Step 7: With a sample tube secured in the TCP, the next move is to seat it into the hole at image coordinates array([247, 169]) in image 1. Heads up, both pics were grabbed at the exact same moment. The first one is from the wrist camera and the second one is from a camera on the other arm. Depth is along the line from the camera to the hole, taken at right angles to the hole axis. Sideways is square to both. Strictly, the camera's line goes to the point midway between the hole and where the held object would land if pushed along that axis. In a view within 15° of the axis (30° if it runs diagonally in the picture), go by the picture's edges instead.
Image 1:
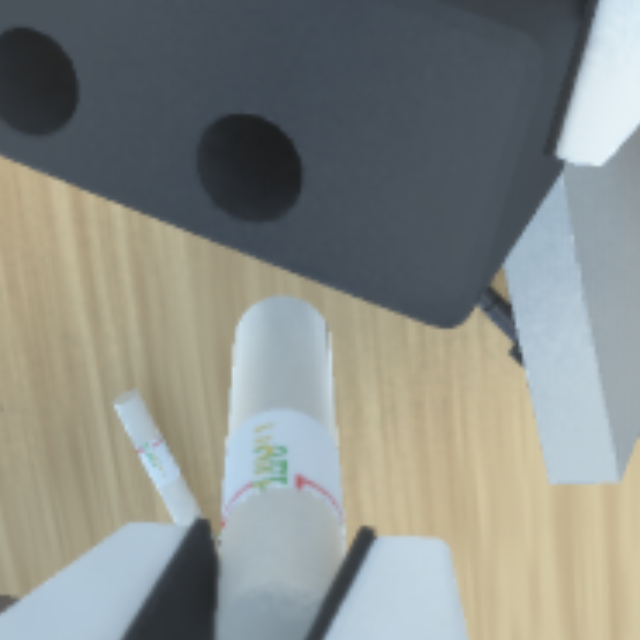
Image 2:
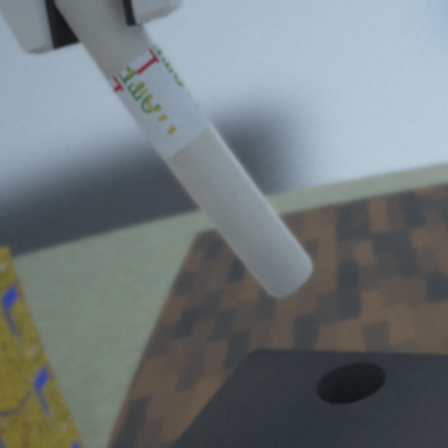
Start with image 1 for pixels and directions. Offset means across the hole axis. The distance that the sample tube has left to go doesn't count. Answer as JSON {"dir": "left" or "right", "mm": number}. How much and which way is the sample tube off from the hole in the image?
{"dir": "right", "mm": 12.8}
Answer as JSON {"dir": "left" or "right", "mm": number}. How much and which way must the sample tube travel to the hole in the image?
{"dir": "left", "mm": 12.8}
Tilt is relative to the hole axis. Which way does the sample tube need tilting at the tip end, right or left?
Right
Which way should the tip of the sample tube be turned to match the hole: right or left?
Right
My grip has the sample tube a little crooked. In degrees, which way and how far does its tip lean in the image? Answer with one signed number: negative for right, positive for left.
11°
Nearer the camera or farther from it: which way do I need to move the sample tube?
Nearer the camera.
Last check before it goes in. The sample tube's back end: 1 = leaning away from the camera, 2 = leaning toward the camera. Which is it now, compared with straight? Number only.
2
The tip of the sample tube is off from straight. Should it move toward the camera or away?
toward
